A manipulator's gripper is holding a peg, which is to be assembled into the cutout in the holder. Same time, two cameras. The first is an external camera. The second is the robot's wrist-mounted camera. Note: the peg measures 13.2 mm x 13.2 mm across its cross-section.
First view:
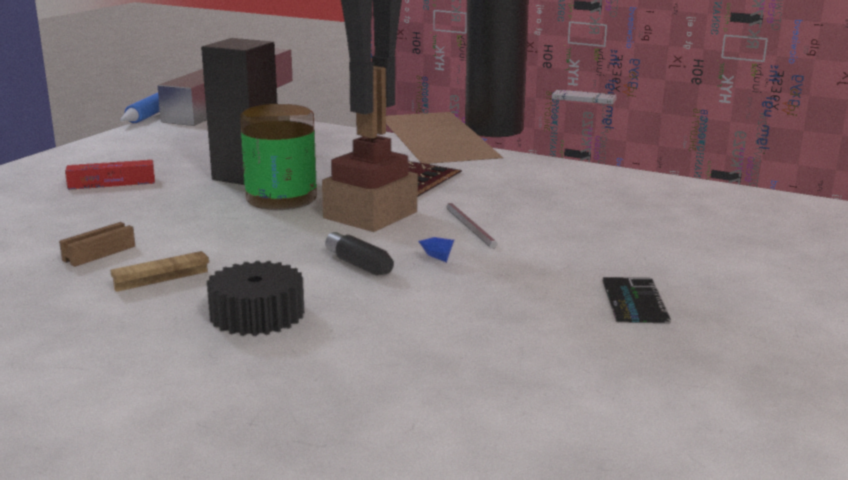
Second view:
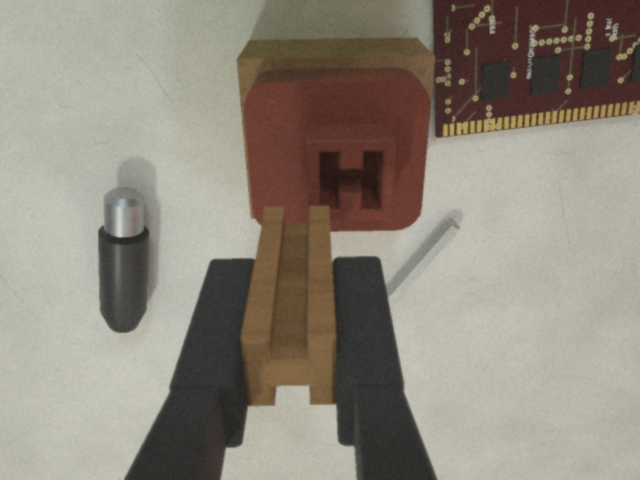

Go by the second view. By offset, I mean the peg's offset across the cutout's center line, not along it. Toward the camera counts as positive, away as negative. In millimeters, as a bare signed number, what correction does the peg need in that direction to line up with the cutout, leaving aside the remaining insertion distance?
8.4
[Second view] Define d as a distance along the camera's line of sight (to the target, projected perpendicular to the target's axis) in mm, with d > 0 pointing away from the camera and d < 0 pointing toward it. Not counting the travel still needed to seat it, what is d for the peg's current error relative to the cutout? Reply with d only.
8.4
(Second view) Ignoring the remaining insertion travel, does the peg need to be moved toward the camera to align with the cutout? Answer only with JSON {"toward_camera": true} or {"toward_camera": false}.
{"toward_camera": true}
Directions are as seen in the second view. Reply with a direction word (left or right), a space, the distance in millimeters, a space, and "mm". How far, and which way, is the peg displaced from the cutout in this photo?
left 11.5 mm
